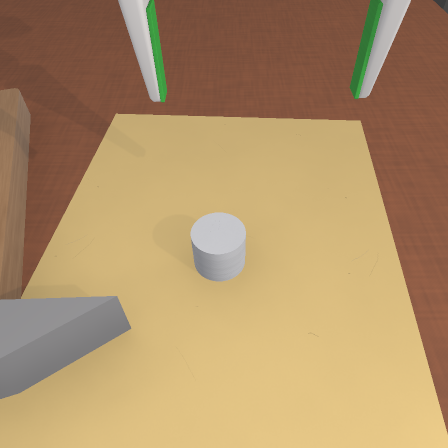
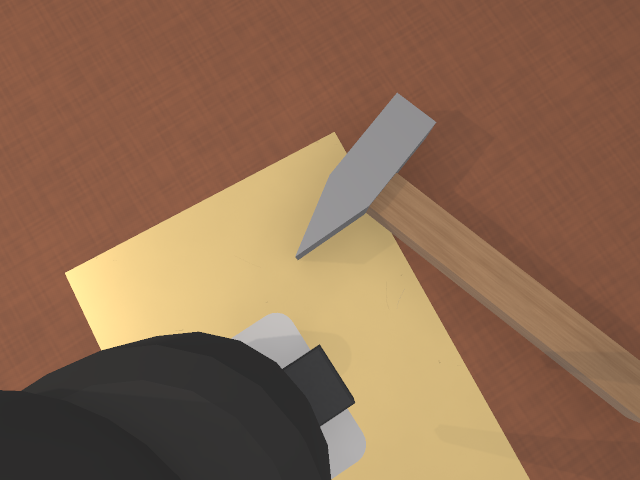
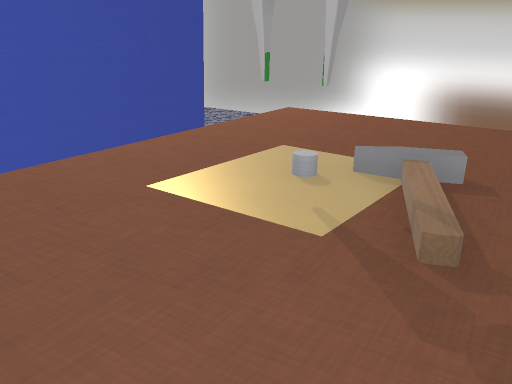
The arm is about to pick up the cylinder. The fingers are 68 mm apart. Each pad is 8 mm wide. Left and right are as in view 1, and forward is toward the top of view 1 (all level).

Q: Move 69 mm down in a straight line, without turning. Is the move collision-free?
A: Yes
